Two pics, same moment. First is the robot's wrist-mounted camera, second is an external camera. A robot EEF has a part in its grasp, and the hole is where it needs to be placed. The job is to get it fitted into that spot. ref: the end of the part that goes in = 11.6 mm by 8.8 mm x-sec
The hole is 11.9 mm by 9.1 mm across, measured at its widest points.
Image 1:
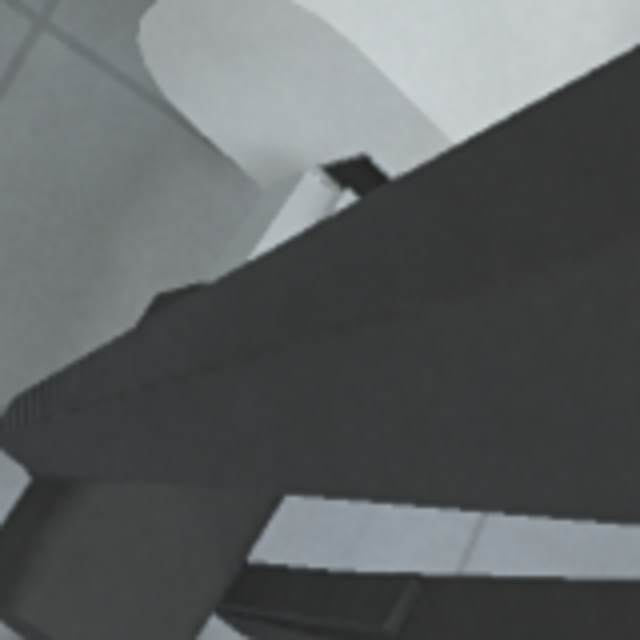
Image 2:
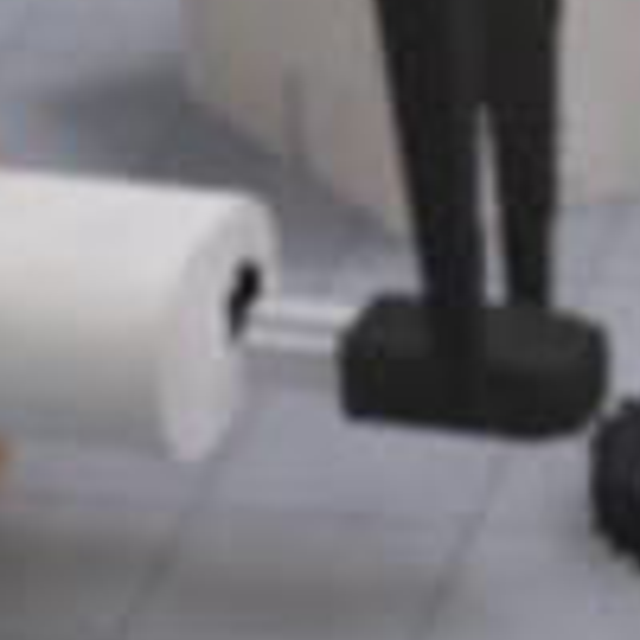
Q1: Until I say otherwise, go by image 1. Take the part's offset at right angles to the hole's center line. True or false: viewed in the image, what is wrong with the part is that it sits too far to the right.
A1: False
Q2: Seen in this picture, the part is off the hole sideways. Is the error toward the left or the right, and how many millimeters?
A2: Toward the left, 3.7 mm
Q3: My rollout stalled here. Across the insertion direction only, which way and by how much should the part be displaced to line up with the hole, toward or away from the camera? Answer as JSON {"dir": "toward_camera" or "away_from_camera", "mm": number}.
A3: {"dir": "toward_camera", "mm": 3.6}
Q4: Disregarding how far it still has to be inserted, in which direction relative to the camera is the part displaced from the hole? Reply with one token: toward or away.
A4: away
